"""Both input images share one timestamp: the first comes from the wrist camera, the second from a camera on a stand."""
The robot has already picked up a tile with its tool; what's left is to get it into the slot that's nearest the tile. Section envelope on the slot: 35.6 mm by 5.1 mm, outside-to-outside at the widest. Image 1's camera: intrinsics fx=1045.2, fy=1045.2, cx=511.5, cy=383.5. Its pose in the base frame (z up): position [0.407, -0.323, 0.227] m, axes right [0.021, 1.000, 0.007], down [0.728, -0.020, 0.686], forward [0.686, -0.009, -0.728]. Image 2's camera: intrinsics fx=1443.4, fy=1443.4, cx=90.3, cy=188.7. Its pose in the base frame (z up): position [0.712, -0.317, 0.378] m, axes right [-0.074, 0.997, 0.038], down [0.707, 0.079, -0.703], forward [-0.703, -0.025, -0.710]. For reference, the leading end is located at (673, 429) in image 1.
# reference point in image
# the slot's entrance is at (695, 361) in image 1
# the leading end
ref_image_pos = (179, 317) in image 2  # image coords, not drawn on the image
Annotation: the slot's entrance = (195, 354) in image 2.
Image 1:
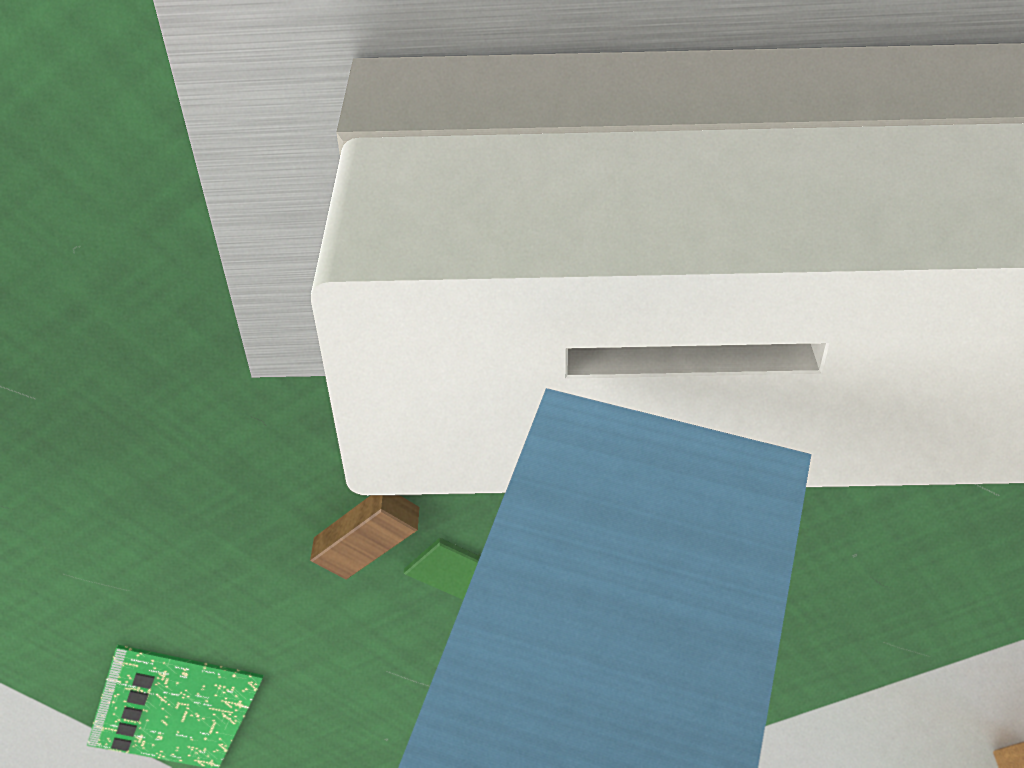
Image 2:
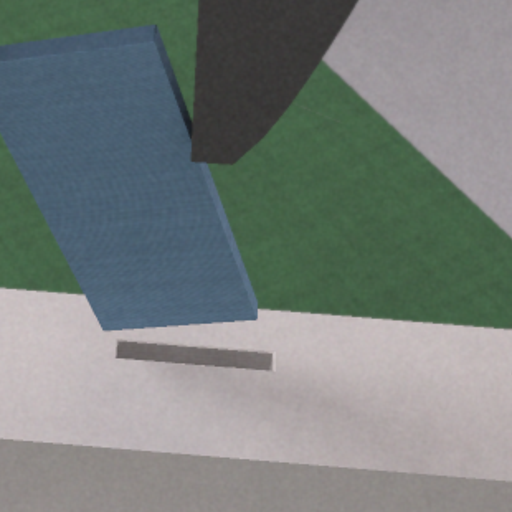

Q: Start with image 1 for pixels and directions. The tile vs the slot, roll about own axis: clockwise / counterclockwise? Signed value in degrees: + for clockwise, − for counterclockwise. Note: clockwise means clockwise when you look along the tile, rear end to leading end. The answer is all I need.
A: 3
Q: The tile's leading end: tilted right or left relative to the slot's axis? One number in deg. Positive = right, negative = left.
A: 19
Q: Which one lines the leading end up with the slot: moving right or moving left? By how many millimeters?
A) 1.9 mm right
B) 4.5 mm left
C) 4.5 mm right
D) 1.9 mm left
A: C
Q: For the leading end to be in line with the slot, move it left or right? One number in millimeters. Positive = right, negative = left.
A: 4.5
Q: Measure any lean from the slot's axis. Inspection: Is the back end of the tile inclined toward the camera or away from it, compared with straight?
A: The back end is inclined 2° away from the camera.
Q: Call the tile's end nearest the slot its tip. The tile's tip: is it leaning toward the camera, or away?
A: toward
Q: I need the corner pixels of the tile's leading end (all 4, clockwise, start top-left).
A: (546, 387), (811, 453), (804, 472), (545, 407)
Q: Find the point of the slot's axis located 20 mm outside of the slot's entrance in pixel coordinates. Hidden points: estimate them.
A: (716, 467)
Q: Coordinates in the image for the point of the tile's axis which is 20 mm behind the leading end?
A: (638, 556)
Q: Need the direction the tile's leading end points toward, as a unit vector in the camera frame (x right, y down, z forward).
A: [0.31, -0.73, 0.61]
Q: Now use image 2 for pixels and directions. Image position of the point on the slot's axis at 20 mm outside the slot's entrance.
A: (203, 297)
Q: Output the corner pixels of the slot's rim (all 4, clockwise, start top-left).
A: (118, 339), (273, 352), (273, 370), (116, 357)
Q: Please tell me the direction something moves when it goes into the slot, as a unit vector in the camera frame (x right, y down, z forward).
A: [-0.04, 0.70, 0.71]
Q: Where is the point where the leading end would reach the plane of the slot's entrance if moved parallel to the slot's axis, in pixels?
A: (175, 354)
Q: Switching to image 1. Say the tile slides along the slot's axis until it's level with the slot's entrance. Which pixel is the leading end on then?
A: (662, 363)
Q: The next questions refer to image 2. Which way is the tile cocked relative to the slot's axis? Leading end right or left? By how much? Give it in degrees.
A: 18° right
